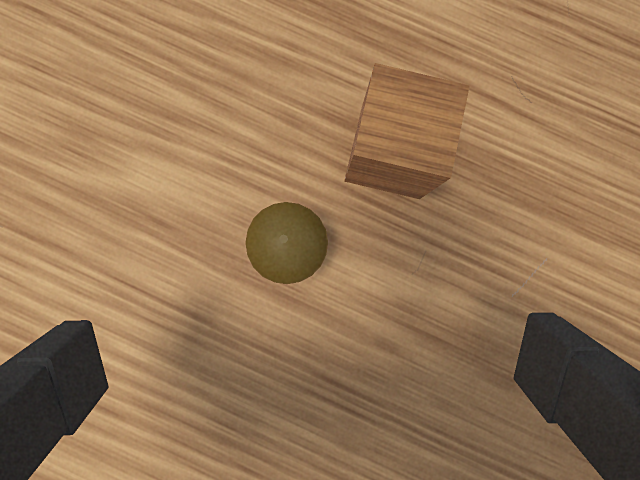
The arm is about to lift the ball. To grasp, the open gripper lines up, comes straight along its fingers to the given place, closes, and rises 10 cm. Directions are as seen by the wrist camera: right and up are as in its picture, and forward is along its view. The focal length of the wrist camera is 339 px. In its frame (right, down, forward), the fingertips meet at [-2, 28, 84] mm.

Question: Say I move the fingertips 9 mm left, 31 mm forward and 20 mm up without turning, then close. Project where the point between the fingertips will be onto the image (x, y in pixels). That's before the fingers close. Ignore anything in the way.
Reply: [288, 261]

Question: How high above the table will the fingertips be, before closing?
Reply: 25 mm

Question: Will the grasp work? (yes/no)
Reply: no
